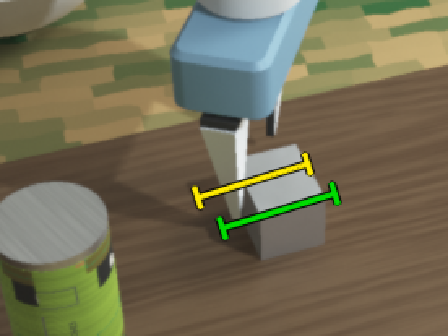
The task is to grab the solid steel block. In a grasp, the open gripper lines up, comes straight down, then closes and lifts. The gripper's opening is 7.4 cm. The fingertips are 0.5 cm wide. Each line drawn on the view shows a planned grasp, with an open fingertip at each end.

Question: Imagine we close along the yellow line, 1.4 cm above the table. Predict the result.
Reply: A finger catches its edge, and pushes it aside.
